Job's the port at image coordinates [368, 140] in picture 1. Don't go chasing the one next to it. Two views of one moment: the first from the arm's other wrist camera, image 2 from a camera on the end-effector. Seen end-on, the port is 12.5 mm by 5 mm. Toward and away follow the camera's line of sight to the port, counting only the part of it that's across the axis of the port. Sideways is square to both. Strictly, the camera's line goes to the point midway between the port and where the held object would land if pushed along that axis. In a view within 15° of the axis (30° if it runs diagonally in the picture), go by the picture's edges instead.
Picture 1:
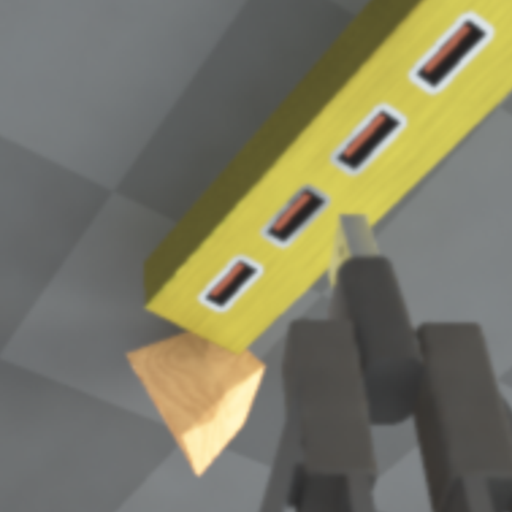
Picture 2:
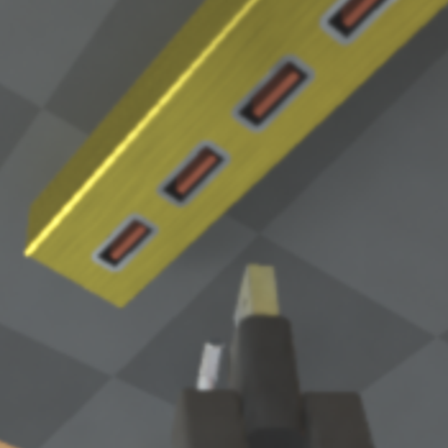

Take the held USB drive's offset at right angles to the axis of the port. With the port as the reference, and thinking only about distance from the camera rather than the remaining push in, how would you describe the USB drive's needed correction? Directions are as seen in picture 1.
Further from the camera
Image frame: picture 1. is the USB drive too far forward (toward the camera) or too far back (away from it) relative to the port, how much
too far forward, 3.7 mm
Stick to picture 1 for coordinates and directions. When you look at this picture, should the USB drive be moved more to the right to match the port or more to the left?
right
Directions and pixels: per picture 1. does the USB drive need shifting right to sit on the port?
yes
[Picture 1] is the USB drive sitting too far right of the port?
no
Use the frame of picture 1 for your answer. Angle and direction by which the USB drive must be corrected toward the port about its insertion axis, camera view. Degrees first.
34° clockwise
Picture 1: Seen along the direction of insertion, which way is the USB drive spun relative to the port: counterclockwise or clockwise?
It's spun counterclockwise.
